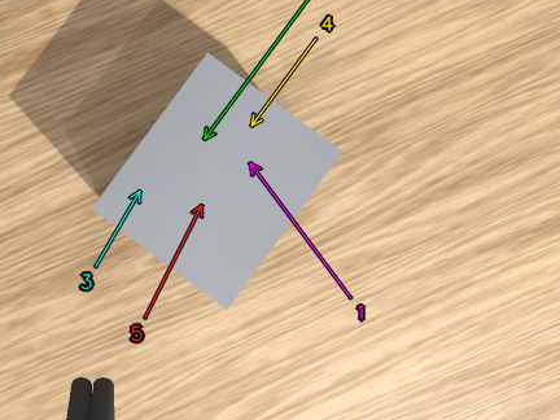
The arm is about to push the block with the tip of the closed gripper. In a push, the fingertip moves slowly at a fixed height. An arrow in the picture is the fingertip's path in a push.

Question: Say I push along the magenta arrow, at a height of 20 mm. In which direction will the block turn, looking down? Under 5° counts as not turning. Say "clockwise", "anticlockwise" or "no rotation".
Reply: anticlockwise

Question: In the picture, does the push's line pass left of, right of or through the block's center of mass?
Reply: Right of it

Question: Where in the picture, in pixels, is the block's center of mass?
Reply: (210, 178)

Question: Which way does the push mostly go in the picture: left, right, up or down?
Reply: up

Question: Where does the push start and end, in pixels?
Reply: From (350, 298) to (250, 163)
